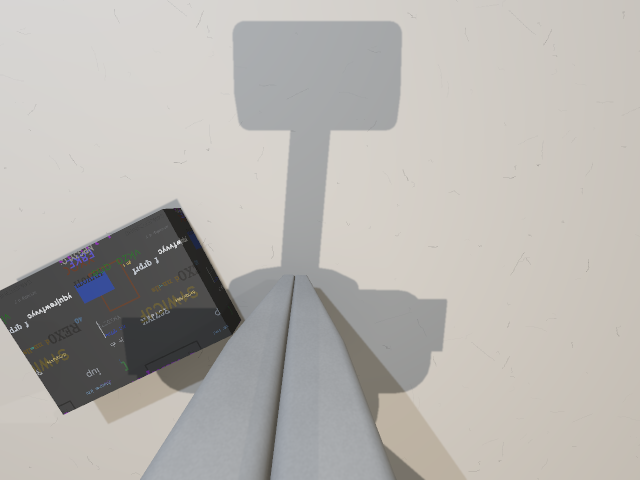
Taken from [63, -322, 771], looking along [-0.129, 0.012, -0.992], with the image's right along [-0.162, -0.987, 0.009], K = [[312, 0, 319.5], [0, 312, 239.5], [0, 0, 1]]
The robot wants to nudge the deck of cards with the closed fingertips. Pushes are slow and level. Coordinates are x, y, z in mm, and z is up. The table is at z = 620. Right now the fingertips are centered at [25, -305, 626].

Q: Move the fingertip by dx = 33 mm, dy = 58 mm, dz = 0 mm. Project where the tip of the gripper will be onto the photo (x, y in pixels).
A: [159, 236]

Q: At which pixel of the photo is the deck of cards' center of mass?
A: [123, 309]

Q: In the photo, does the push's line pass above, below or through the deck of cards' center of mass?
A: Above it

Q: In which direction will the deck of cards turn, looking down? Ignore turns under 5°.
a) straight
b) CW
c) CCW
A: c

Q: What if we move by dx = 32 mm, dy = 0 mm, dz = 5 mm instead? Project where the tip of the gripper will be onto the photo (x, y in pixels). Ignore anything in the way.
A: [282, 219]

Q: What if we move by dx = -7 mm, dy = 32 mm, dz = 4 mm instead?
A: [229, 313]
